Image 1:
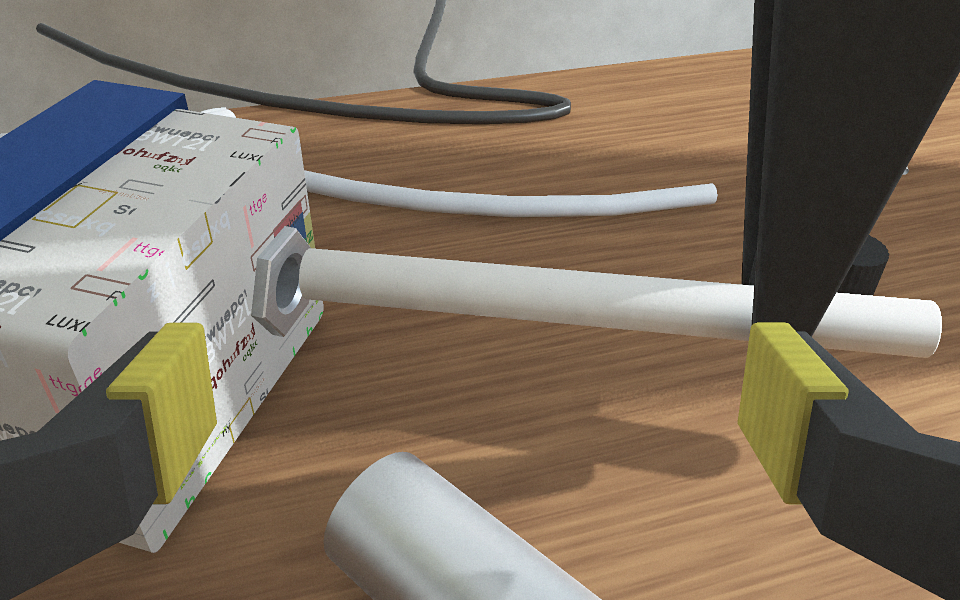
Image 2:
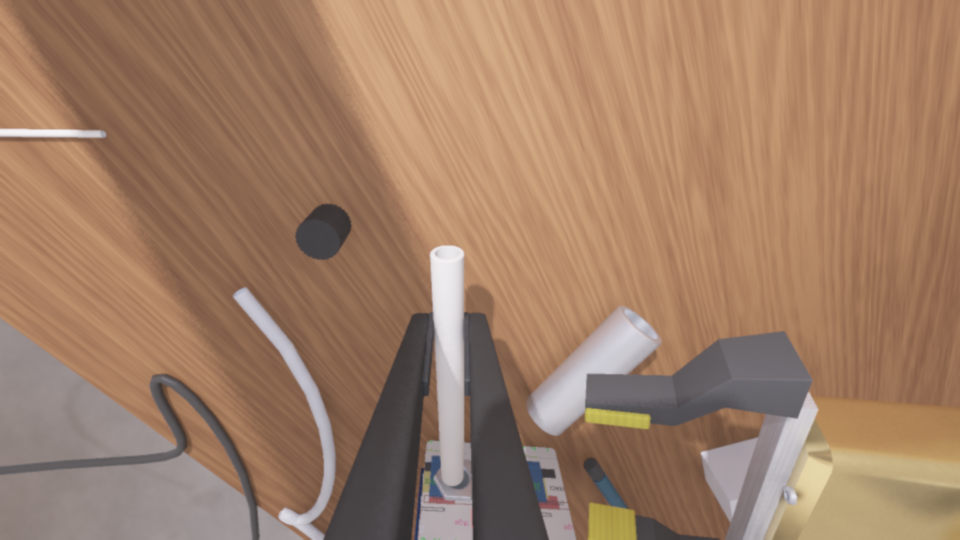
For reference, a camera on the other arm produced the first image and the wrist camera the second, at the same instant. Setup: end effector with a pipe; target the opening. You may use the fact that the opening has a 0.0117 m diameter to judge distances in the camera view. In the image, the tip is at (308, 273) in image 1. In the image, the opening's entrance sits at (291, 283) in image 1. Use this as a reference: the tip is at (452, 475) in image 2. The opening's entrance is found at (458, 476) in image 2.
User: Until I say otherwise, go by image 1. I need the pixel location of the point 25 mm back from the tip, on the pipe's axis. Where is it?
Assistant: (417, 283)

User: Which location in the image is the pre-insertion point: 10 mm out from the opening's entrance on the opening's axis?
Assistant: (332, 292)

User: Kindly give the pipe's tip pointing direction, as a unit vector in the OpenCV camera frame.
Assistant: [-0.98, -0.09, 0.15]

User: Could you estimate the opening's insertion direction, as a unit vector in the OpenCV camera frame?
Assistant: [-0.96, -0.19, 0.21]

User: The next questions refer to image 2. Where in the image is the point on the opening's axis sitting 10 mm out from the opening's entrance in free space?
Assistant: (460, 465)

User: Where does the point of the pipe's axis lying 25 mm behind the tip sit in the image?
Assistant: (451, 445)

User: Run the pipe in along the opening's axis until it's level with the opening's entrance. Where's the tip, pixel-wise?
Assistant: (452, 478)

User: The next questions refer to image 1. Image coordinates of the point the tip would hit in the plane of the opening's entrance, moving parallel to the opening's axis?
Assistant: (297, 271)

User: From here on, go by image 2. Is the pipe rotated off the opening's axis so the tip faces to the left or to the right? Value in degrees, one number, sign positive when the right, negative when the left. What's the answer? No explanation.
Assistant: 6

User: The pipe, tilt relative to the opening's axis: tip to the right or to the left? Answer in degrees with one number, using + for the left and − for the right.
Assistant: -6

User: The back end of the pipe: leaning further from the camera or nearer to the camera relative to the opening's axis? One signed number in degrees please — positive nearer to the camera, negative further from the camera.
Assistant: 3

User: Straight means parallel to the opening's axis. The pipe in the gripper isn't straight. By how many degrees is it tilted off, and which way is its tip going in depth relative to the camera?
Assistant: 3°, tip away from the camera

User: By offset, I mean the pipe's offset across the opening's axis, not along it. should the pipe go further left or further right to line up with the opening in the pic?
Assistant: further right

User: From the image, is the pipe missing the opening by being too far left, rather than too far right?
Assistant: Yes

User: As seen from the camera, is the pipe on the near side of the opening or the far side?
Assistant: near

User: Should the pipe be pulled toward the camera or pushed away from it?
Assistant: pushed
